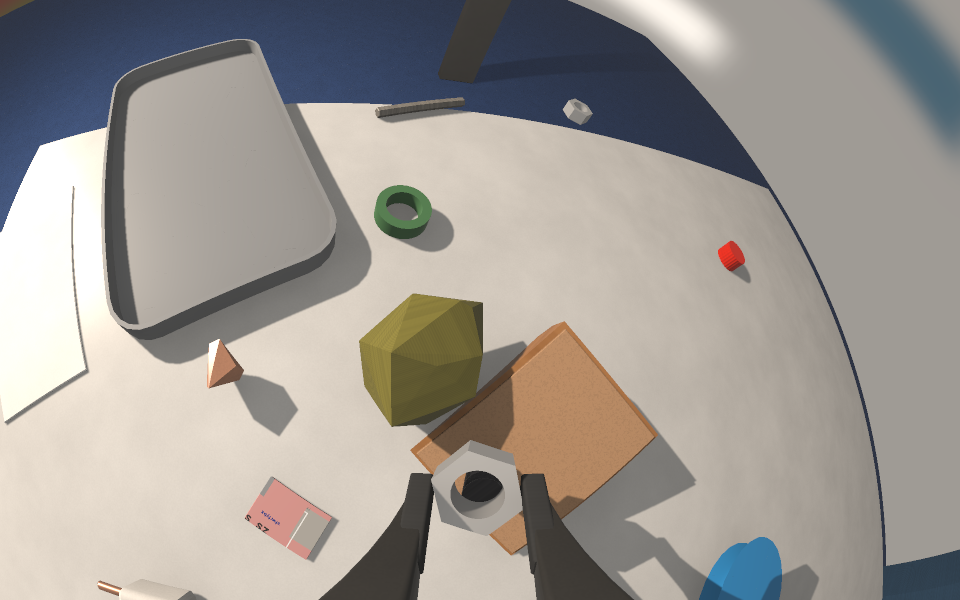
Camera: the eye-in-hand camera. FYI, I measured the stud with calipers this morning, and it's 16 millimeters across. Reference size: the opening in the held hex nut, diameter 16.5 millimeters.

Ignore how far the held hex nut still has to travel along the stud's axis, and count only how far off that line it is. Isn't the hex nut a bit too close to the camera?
Yes
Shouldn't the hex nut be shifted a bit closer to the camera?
No
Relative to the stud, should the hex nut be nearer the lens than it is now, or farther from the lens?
Farther
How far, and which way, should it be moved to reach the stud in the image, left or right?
2.1 mm right
